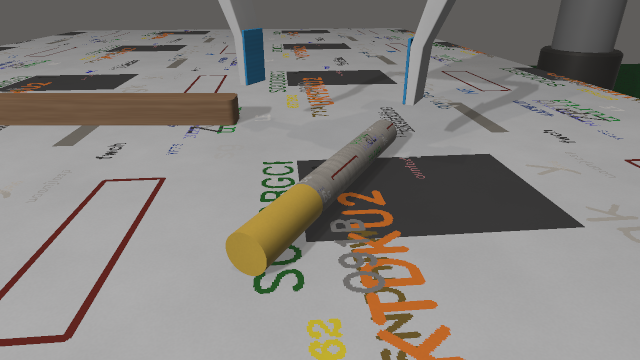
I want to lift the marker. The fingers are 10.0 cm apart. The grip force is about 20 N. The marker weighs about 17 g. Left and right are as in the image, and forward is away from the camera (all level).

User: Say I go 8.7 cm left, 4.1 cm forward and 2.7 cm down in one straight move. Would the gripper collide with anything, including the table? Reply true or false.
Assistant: true
